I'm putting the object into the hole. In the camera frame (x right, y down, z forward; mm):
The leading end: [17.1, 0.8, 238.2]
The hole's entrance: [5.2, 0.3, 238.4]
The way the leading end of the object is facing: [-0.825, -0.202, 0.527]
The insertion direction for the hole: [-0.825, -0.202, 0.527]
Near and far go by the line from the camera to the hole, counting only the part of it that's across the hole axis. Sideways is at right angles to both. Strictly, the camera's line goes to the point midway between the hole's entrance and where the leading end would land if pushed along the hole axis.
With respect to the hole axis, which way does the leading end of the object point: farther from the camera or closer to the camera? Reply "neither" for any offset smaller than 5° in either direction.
neither

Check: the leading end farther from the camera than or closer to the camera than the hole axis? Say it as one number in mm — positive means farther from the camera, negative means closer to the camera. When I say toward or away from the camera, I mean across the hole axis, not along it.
6

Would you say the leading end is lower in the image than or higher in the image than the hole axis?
higher
